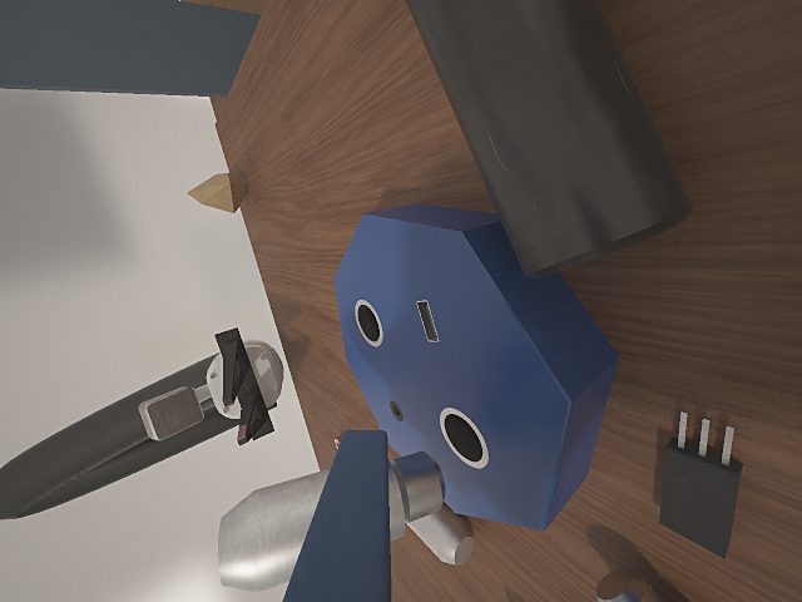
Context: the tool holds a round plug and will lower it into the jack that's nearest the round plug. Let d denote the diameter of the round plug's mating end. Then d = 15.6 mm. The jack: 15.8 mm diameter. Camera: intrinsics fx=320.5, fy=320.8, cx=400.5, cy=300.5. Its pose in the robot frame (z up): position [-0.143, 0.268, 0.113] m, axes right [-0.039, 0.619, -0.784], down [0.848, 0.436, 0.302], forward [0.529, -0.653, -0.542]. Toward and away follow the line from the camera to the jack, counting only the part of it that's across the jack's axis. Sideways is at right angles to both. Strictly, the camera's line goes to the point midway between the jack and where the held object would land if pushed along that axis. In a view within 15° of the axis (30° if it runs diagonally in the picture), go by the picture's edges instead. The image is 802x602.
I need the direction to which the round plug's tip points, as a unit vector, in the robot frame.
[0.07, 0.29, -0.95]
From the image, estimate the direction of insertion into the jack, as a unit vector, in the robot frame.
[0.00, 0.00, -1.00]
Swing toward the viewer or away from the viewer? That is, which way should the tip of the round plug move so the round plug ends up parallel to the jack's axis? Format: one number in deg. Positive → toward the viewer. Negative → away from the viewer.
-2
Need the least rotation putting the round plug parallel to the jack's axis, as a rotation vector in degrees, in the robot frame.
[-17, 4, 0]
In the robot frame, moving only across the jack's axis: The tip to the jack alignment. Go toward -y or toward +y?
-y
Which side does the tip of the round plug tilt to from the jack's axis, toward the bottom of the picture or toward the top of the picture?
Down
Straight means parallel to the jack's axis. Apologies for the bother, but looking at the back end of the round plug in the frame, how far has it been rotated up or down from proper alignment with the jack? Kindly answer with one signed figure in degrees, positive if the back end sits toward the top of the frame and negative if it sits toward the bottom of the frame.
+17°
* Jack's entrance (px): (462, 437)
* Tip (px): (436, 477)
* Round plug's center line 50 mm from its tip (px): (245, 542)
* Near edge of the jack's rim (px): (472, 428)
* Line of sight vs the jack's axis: 59°
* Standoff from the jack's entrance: 0.0136 m
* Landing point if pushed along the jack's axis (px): (467, 451)
